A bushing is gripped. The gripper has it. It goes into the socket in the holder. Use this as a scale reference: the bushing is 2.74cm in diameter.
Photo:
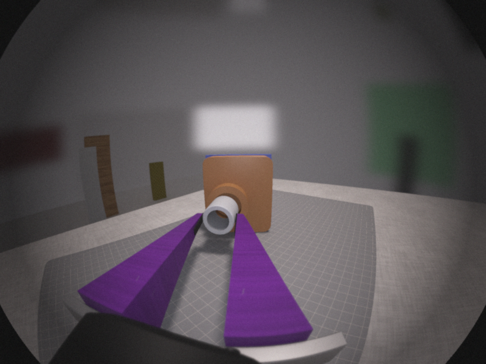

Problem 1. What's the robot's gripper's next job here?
Tilt the bushing's tail end 4.5° right, pivoting on its leading end. Move the bushing 1.6 mm right and 2.5 mm closer to the camera. Then slide it straight in.
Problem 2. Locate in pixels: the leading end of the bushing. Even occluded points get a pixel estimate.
[224, 209]
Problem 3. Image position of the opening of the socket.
[227, 206]
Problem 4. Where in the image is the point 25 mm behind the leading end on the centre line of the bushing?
[218, 219]
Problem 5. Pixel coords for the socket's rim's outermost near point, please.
[231, 193]
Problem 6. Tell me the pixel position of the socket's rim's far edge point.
[223, 219]
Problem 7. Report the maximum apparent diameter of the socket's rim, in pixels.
29 px
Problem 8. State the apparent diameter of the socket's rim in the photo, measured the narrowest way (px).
26 px
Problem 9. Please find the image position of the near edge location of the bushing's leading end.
[228, 196]
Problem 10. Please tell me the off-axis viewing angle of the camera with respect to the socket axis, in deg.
21.2°
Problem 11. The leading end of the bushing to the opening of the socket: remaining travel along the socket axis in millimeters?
Unclear from this far: about 0 to 13 mm. A closer look would settle it.
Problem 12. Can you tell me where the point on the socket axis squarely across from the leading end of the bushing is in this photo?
[226, 207]
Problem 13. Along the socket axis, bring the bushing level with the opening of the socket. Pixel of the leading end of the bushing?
[224, 208]
